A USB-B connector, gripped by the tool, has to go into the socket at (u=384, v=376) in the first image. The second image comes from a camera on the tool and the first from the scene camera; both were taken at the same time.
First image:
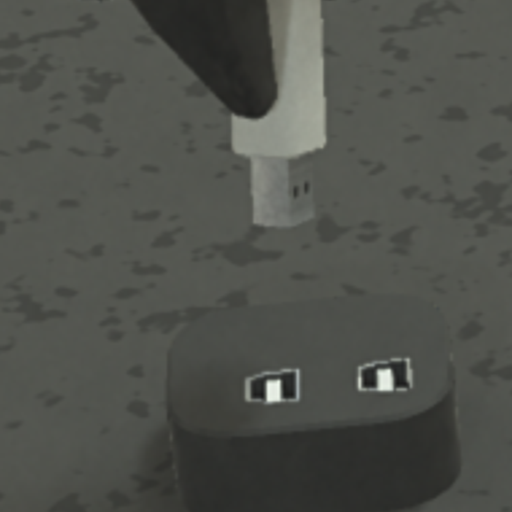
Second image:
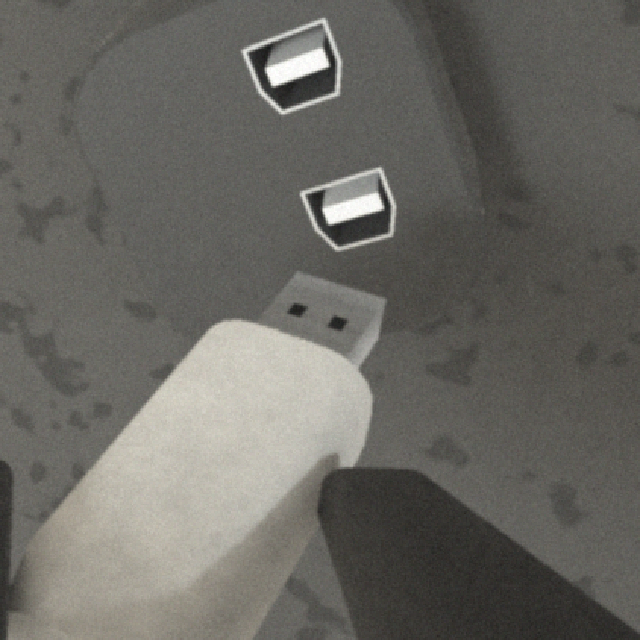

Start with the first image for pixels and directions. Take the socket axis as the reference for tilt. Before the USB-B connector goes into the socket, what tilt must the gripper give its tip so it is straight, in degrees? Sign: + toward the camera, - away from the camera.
-17°

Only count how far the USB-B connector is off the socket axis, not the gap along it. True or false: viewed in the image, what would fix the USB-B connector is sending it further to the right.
True

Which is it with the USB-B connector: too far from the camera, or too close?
Too close to the camera, 0.8 mm.

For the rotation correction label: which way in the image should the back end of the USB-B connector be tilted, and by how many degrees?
Left, 4°
